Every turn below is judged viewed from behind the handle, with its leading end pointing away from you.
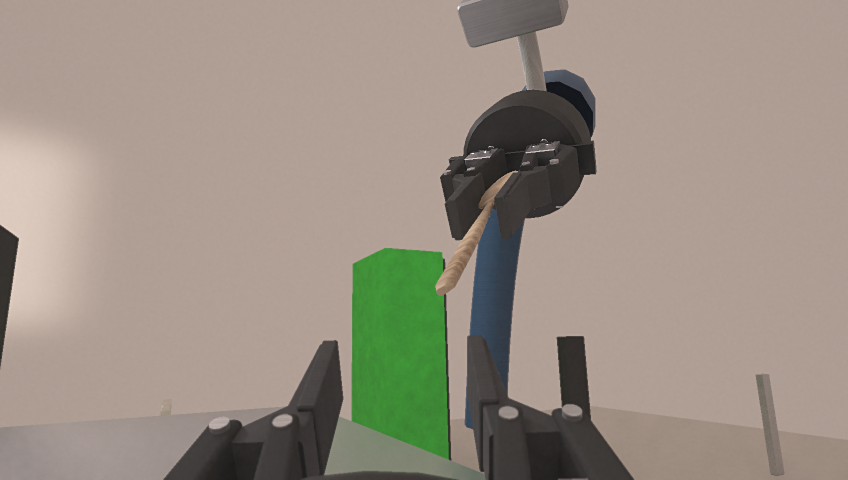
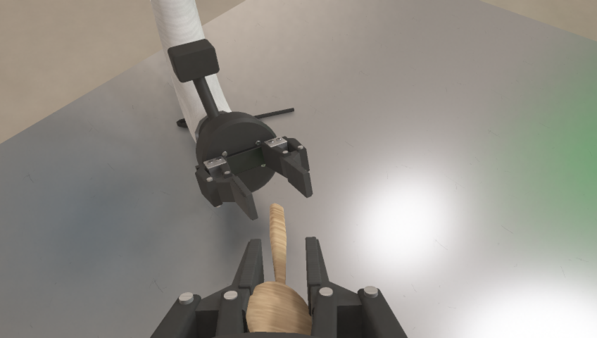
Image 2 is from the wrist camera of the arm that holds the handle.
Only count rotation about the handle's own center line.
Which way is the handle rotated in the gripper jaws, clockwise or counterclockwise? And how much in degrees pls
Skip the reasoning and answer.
Clockwise, 27 deg
